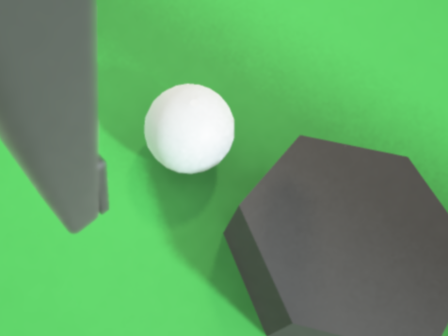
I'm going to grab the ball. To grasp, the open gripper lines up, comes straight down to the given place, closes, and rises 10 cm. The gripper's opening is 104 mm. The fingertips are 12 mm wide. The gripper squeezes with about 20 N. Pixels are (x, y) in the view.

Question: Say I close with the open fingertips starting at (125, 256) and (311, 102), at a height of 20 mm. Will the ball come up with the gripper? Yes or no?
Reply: No
